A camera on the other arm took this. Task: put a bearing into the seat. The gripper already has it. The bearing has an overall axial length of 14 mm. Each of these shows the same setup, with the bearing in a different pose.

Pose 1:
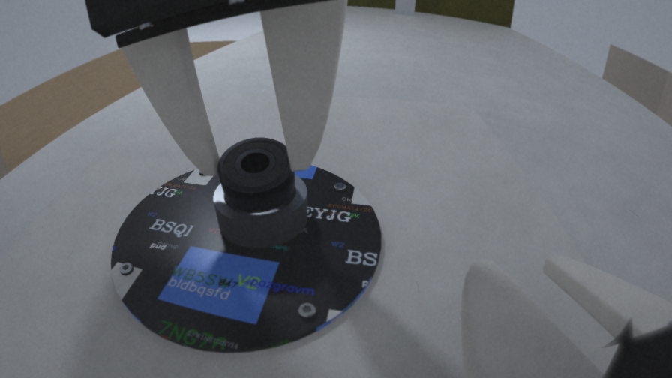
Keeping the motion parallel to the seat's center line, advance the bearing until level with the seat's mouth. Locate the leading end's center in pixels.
(259, 191)

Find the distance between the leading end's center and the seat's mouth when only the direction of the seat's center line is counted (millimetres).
4.5

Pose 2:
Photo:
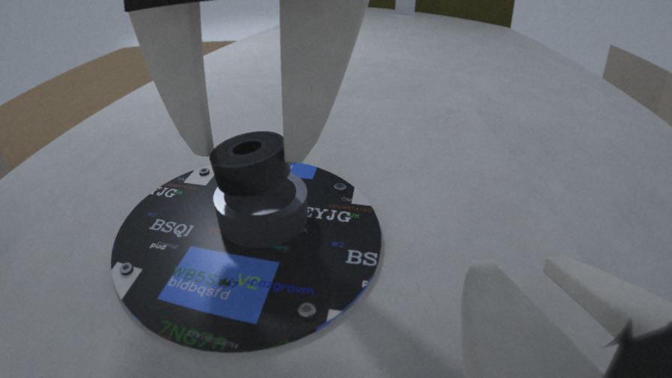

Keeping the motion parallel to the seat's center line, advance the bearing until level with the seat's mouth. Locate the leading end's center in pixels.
(255, 195)

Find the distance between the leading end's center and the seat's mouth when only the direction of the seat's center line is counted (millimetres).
10.9

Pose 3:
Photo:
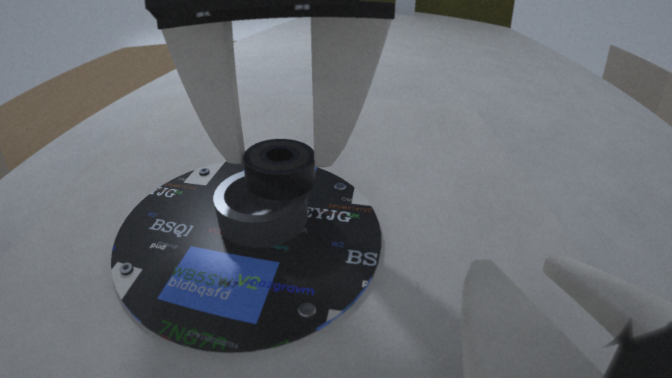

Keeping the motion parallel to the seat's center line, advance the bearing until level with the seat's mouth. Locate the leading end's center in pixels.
(280, 182)

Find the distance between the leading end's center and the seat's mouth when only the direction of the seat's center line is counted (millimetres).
2.0

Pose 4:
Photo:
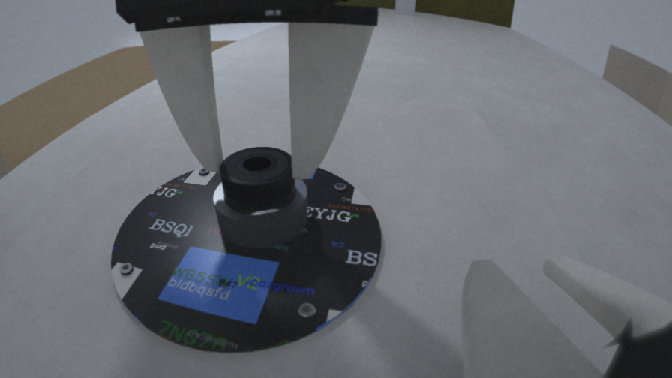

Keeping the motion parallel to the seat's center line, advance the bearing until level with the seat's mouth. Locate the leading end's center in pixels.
(259, 192)

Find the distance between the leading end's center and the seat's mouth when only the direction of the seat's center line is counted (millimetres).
1.5

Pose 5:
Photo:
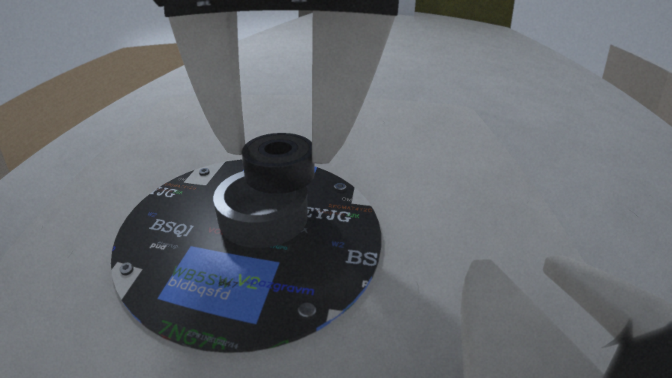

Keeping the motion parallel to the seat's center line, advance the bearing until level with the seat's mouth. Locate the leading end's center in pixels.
(280, 182)

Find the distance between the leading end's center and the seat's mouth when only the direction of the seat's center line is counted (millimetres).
5.1

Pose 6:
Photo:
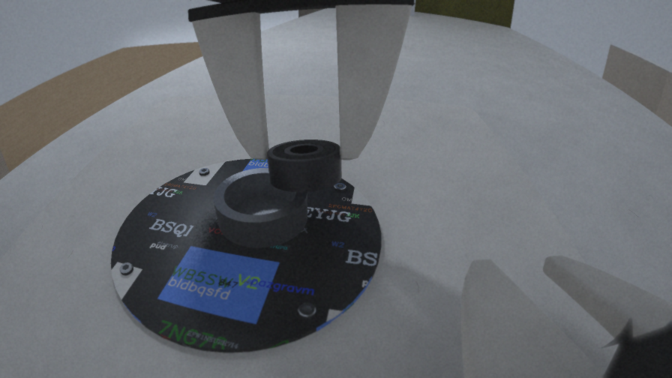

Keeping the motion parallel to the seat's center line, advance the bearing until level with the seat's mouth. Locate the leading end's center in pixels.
(305, 187)

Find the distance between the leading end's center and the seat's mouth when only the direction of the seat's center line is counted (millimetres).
5.4

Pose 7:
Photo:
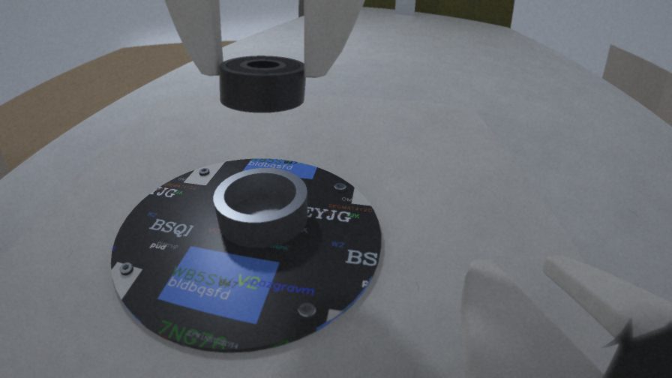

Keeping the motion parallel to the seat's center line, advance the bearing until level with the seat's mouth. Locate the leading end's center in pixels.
(269, 194)

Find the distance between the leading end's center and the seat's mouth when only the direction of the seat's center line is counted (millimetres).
46.3

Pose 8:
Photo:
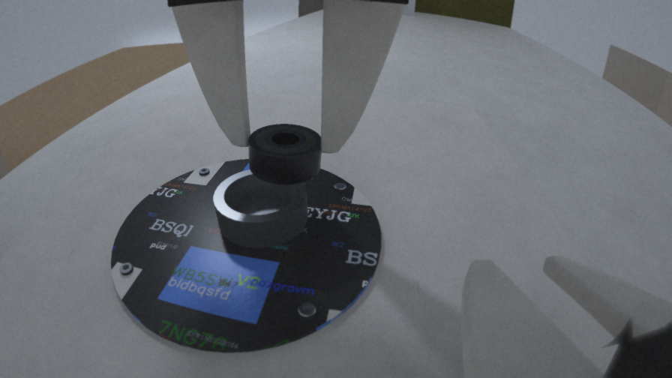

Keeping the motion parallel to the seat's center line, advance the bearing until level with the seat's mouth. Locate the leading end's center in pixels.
(285, 181)

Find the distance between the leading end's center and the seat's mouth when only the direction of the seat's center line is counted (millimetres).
9.5
